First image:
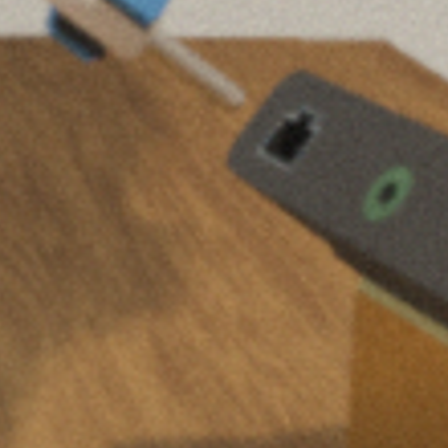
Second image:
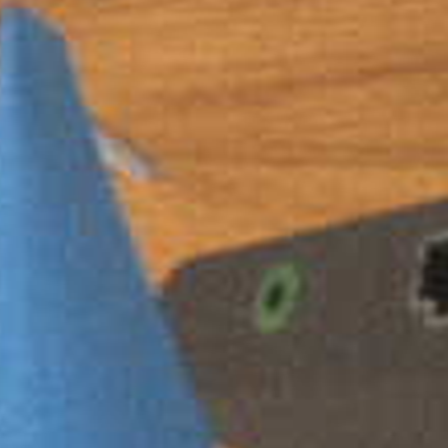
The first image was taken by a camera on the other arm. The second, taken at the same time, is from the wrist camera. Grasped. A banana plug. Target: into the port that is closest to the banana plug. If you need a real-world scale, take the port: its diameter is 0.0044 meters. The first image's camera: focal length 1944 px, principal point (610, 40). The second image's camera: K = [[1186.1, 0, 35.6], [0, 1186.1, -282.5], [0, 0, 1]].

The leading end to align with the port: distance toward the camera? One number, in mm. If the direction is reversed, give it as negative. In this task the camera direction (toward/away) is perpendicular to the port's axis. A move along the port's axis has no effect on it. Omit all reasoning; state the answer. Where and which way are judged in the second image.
-5.1
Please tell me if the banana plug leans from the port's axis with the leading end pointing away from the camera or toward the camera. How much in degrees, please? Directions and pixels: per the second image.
Can't tell exactly from this view: somewhere between 8° toward and 22° away. A closer look or another angle would help.
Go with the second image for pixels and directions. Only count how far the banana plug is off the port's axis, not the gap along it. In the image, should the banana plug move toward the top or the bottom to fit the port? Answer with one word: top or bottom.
bottom
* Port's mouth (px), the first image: (387, 193)
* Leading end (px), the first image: (237, 104)
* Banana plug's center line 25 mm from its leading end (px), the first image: (105, 3)
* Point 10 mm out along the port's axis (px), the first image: (341, 157)
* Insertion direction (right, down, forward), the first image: [0.61, 0.58, 0.54]
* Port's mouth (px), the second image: (275, 296)
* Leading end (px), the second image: (153, 173)
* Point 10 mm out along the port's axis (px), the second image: (215, 259)
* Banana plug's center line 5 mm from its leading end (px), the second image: (123, 152)
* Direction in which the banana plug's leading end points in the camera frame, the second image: [0.80, 0.58, 0.13]
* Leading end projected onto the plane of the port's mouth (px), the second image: (309, 271)
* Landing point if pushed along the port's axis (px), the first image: (356, 198)
